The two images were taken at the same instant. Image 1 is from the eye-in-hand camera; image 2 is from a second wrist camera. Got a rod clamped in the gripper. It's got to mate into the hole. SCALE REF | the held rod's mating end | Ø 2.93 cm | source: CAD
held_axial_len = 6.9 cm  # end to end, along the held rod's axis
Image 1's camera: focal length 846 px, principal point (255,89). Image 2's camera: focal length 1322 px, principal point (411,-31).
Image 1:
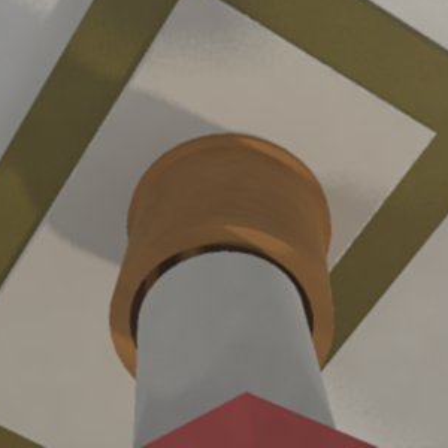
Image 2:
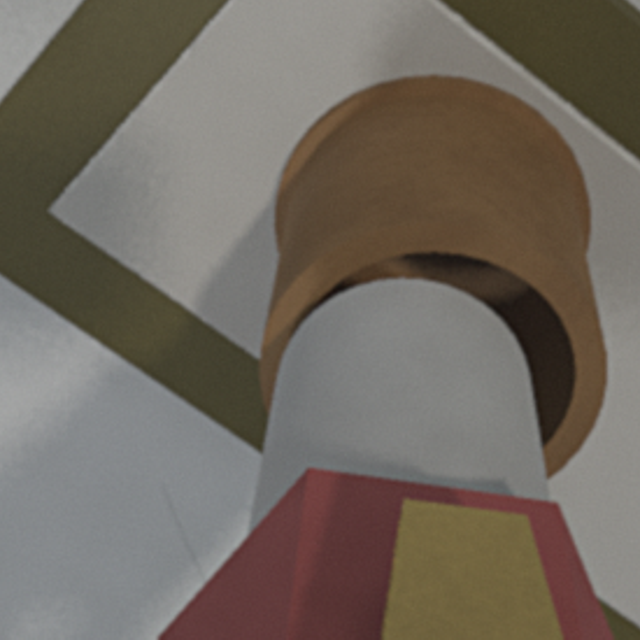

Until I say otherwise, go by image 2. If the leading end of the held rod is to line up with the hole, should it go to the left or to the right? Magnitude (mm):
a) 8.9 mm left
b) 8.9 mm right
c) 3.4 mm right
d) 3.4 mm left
c

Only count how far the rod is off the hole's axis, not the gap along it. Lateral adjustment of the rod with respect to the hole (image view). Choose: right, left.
Right

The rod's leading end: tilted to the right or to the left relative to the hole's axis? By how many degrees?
1 deg left

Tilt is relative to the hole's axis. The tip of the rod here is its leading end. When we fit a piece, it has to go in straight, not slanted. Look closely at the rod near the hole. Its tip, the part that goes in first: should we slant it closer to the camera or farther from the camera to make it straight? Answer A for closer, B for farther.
A

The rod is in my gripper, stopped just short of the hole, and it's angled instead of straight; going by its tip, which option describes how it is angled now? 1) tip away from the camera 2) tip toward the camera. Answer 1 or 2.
1

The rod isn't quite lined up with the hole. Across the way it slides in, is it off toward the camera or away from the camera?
toward

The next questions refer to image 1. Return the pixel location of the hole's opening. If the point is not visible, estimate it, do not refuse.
(221,324)

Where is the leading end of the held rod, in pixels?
(221,324)

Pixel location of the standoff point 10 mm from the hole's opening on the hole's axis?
(218,360)

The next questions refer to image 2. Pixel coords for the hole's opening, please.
(433,375)

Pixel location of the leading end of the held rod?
(403,396)

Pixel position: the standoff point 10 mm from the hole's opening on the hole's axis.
(433,432)

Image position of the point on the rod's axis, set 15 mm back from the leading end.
(402,474)

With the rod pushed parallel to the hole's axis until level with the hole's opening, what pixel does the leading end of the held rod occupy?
(404,370)

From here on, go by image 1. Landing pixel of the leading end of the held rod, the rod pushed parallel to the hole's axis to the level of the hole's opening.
(223,308)

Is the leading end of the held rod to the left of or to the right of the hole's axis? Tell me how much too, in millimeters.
0.0 mm
